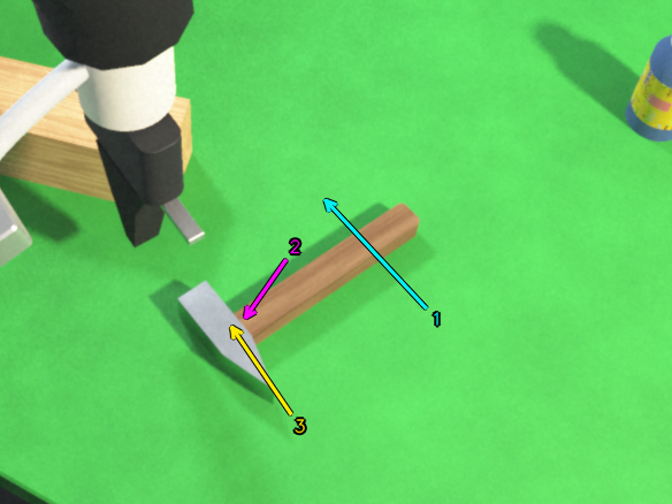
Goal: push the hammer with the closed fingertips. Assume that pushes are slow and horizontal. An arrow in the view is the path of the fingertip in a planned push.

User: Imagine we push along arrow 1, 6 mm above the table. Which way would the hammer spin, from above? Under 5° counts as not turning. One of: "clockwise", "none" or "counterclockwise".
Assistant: counterclockwise
